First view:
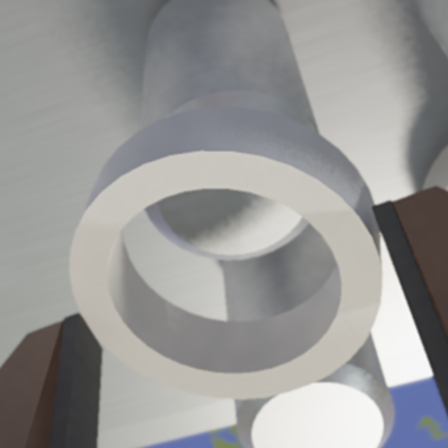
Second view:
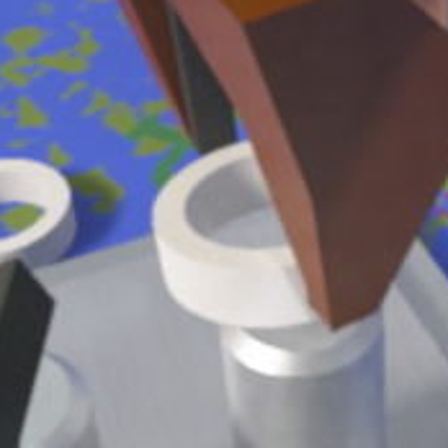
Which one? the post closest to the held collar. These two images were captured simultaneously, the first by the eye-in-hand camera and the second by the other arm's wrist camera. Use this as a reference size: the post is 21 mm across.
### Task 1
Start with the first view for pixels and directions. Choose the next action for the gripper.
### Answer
Swing the held collar's rear end 9° right and 3° to the near side, pivoting on its leading end. Move the held collar 0.09 cm right and 0.12 cm to the near side. Then slide it straight on.
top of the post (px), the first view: (233, 189)
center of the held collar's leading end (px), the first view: (230, 237)
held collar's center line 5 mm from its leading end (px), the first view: (225, 267)
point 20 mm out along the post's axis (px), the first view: (246, 295)
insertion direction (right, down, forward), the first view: [0.02, -0.58, 0.82]
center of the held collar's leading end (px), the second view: (286, 253)
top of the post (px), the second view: (300, 302)
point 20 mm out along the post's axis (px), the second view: (292, 179)
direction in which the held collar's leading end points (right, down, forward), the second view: [0.10, 0.87, 0.49]
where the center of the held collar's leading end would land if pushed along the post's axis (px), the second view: (289, 299)
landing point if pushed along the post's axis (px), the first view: (226, 199)
